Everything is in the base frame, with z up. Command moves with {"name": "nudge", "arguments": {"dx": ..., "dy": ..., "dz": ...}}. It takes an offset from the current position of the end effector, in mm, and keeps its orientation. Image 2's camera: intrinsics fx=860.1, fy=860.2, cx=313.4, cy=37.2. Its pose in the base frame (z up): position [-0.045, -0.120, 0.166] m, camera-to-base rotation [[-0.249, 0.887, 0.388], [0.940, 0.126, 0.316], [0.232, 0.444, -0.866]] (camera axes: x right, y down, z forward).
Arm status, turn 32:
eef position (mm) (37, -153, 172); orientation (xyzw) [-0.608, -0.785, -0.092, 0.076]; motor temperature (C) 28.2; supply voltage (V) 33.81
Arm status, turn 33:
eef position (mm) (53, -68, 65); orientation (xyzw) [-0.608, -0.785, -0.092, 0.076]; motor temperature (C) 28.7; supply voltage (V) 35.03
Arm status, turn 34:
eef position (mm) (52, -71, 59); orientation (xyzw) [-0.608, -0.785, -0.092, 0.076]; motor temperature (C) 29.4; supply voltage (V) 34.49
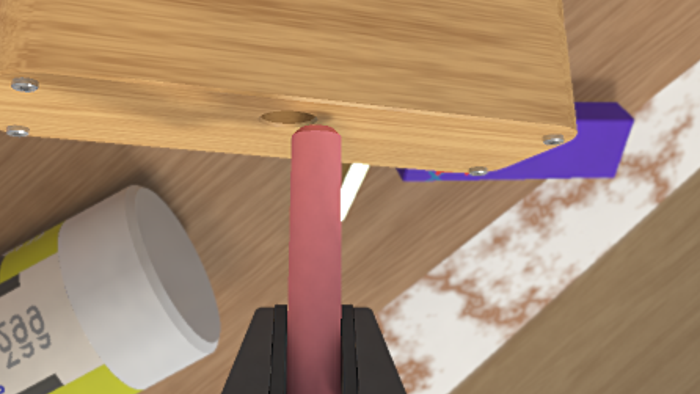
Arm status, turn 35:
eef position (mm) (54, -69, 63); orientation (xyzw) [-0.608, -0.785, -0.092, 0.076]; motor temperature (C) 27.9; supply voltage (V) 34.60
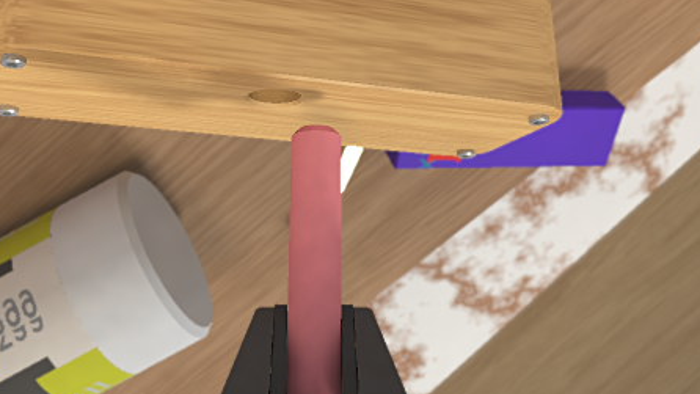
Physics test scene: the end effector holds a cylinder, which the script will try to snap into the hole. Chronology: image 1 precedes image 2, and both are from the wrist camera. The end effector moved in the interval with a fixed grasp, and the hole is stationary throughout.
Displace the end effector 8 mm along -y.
{"name": "nudge", "arguments": {"dx": 0, "dy": -8, "dz": 0}}
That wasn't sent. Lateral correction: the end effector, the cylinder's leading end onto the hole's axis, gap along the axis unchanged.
{"name": "nudge", "arguments": {"dx": 3, "dy": -7, "dz": -3}}
